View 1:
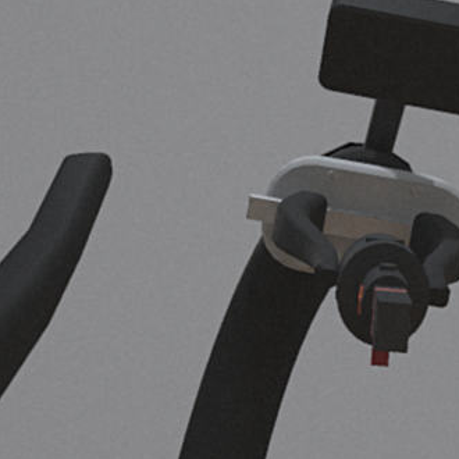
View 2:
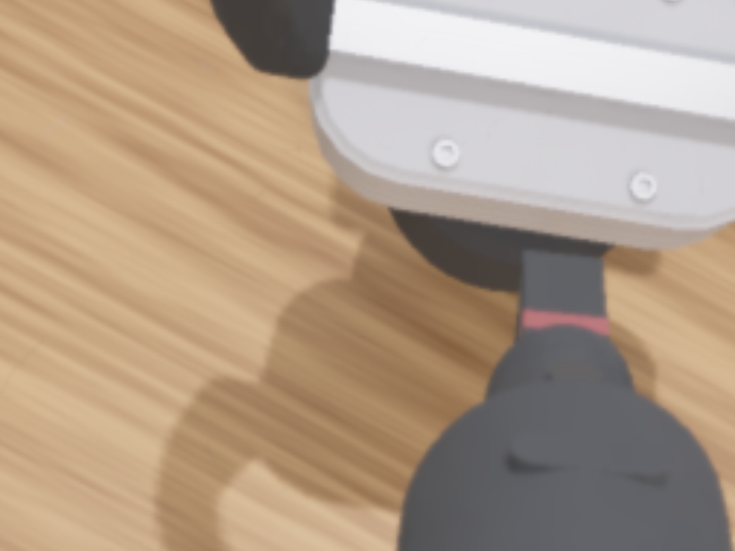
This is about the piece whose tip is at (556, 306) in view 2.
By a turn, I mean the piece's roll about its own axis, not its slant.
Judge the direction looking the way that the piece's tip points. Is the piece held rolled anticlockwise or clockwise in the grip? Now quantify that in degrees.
Clockwise, 6°
